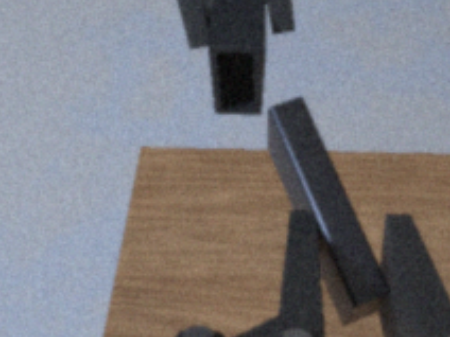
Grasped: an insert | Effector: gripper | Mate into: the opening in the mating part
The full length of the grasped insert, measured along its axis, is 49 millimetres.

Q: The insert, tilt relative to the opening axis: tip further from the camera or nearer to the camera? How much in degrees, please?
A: 8 degrees nearer
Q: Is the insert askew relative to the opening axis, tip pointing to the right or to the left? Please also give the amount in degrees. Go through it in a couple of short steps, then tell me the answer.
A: Tip at (284, 124)
30 mm back along its center line: (332, 233)
If it were straight, that would be at (278, 234)
The difference has a component of 55.0 px to the right
At about 4.41 px/mm, that's 55.0 / 4.41 = 12.5 mm
Its tail end leans asin(12.5 / 30) = 25° that way, so its tip points to the left
Final answer: 25 degrees left
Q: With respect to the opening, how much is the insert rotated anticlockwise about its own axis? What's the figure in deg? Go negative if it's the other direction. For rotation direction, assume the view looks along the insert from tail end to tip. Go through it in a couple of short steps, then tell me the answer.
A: Across its tip, its midline runs from (267, 130) to (301, 118)
Matched to the opening, that would run from (267, 129) to (301, 118)
So it's rolled about 1° anticlockwise
Final answer: 1
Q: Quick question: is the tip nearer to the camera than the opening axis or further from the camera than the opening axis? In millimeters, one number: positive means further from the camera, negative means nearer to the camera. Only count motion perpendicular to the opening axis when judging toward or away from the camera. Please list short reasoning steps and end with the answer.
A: Tip at (284, 124), opening at (236, 83)
Gap along the axis ≈ 15.0 mm
Pushed straight in, it lands at (286, 76)
Its miss has a component of 10.8 px nearer to the camera
Scale that way ≈ 2.46 px/mm
Offset = 10.8 / 2.46 = 4.4 mm
Final answer: -4.4
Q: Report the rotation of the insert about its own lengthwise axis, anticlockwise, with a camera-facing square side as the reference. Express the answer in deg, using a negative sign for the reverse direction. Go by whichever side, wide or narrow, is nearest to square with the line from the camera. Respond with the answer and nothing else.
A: -12
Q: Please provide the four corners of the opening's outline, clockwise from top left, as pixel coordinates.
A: (215, 51), (253, 53), (254, 112), (221, 110)
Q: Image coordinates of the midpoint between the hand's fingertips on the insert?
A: (347, 257)
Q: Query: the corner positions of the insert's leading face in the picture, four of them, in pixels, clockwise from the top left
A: (267, 107), (303, 95), (298, 139), (267, 150)
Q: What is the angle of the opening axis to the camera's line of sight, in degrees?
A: 51
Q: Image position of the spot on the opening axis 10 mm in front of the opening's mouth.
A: (233, 114)
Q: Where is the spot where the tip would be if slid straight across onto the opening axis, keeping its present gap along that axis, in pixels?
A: (231, 130)
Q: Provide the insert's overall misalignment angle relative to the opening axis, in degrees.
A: 26
